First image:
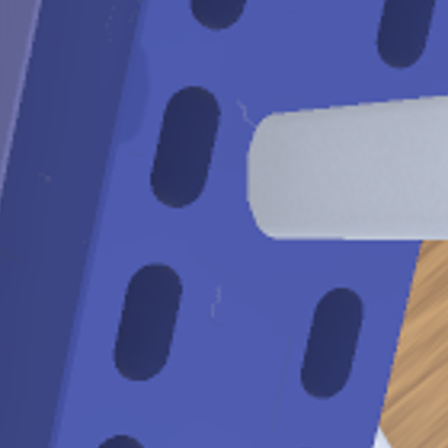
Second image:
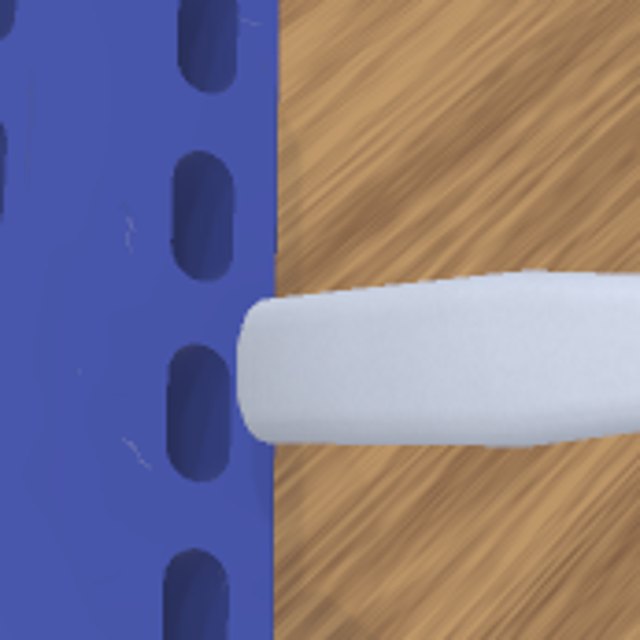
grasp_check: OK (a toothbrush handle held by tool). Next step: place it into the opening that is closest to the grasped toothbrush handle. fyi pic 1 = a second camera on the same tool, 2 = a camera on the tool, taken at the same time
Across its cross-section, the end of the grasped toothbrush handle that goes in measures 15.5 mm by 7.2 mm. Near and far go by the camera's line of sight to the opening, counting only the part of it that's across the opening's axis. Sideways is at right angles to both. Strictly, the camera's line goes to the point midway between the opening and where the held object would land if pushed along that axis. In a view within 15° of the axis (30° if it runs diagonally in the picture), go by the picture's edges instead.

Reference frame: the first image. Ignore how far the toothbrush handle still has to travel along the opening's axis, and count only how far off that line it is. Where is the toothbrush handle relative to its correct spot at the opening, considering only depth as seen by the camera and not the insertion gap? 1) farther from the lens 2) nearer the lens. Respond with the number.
1
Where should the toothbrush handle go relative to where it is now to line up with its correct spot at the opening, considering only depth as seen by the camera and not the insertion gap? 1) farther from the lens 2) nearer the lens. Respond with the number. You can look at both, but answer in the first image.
2
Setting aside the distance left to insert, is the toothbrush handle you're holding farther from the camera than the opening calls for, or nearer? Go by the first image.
Farther
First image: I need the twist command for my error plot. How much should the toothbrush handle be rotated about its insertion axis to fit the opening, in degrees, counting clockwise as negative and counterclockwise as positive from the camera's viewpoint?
-7.4°
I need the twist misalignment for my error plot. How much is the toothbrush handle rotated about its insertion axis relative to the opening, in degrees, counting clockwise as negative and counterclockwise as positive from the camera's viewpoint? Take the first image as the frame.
7.4°
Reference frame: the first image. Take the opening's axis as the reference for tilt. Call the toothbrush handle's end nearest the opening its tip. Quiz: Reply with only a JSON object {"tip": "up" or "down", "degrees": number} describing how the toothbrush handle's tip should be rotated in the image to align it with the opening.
{"tip": "up", "degrees": 12.0}
